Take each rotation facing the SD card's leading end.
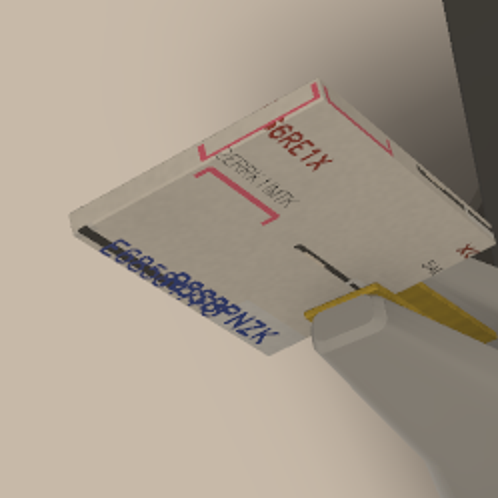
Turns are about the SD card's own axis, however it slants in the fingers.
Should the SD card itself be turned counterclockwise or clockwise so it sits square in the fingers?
Clockwise

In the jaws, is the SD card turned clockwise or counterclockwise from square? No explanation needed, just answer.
Counterclockwise
